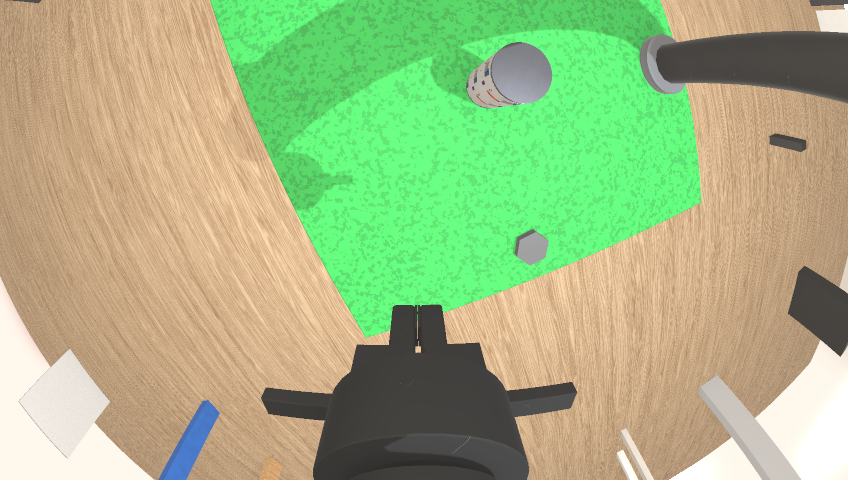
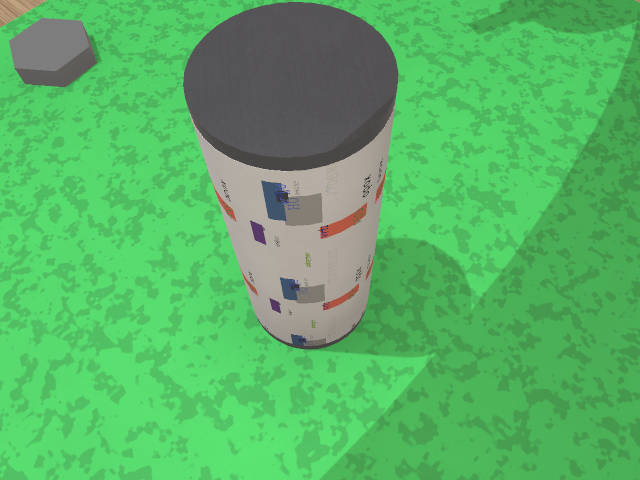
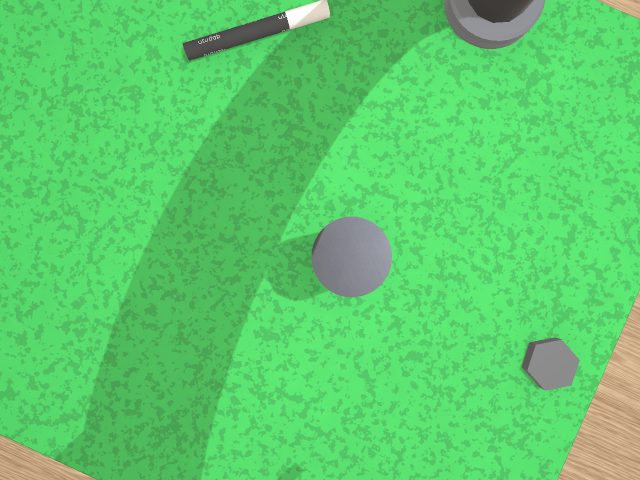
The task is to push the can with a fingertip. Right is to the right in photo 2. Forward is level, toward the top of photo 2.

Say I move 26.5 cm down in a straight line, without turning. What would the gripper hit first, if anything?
Nothing
